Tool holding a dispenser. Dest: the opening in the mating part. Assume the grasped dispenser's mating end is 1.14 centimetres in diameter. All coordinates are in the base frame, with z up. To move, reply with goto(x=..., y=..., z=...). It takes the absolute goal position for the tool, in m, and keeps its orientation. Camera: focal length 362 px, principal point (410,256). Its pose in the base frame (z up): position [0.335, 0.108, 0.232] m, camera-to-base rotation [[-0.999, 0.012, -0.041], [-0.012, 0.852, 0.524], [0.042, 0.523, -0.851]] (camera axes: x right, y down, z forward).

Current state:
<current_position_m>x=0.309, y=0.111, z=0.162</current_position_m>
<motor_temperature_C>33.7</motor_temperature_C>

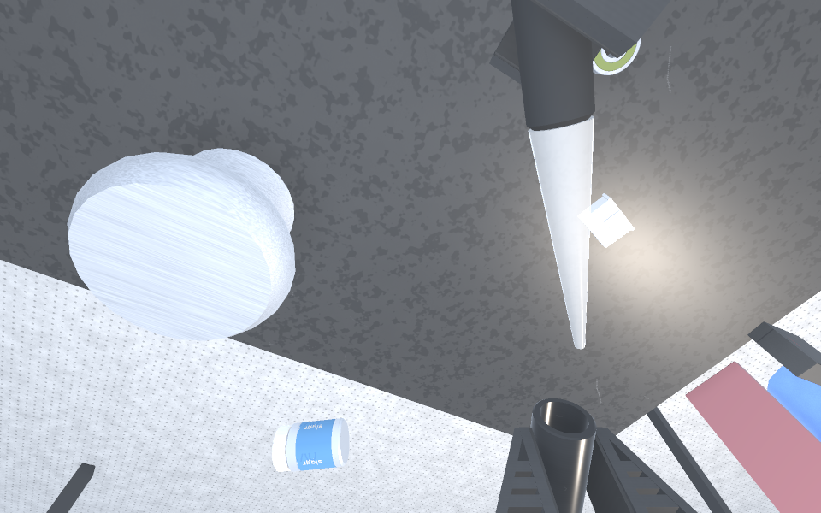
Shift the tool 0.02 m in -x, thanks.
goto(x=0.289, y=0.111, z=0.162)
